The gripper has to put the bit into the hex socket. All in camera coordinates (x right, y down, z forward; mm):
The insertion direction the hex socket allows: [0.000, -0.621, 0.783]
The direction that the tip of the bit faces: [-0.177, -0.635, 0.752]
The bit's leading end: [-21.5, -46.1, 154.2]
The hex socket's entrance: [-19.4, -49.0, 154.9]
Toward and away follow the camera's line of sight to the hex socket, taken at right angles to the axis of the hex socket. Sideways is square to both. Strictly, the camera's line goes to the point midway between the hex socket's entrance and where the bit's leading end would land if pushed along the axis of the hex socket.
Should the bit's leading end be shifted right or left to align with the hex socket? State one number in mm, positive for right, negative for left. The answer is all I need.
1.3
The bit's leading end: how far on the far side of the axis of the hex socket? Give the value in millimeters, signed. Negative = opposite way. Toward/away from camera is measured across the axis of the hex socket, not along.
2.4
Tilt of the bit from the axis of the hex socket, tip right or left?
left
